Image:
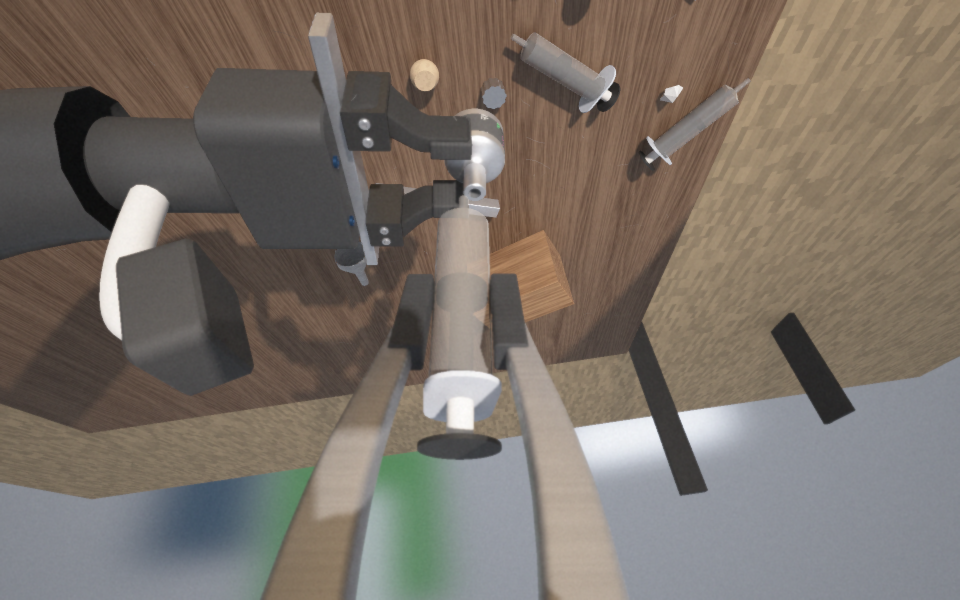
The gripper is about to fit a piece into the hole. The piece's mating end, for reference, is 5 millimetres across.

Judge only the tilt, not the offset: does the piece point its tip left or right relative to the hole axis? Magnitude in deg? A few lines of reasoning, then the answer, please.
Tip at (463, 198)
50 mm back along its center line: (462, 292)
If it were straight, that would be at (462, 292)
The difference has a component of 0.0 px left
At about 2.64 px/mm, that's 0.0 / 2.64 = 0.0 mm
Its back end leans asin(0.0 / 50) = 0° that way
Answer: 0°
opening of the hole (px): (474, 193)
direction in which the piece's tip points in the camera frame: [-0.01, -0.84, 0.55]
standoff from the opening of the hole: 3.9 mm
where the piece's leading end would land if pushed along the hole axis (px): (463, 192)
